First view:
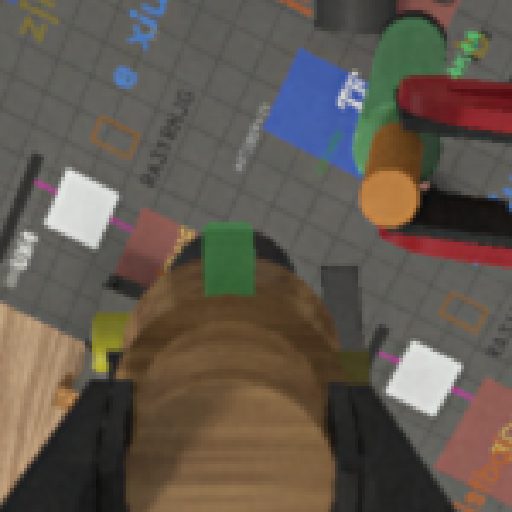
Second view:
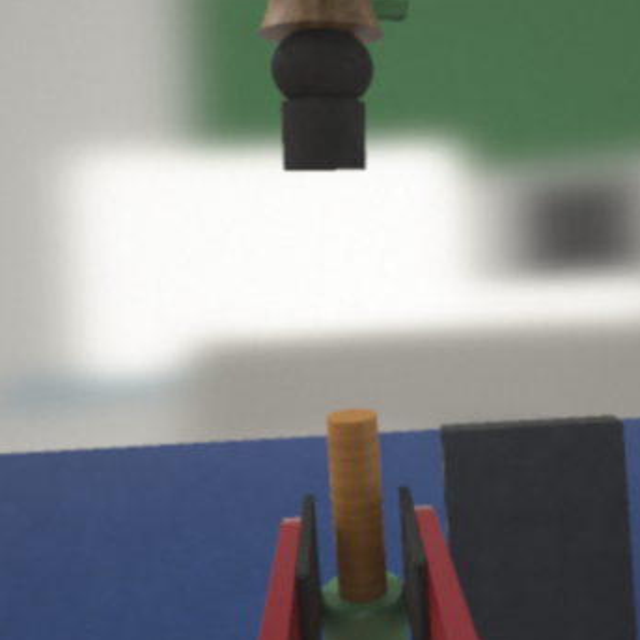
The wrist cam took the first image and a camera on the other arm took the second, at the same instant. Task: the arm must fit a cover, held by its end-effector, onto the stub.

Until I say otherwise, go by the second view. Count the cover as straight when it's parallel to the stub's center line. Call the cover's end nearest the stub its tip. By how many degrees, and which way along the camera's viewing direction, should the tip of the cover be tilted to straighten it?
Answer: 7° toward the camera
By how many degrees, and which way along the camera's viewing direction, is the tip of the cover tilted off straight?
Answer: 7° away from the camera
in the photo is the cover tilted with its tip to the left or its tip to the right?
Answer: left
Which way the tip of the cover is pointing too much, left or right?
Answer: It points too much to the left.
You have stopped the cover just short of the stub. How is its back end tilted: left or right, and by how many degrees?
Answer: Right, 3°
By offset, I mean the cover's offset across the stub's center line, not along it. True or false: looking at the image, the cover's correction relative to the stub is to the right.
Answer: True
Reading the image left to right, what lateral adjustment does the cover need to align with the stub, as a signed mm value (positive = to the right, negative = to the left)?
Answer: +2.0 mm
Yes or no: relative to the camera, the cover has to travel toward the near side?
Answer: Yes
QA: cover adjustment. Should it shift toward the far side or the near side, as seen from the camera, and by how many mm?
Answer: Near side, 18.1 mm
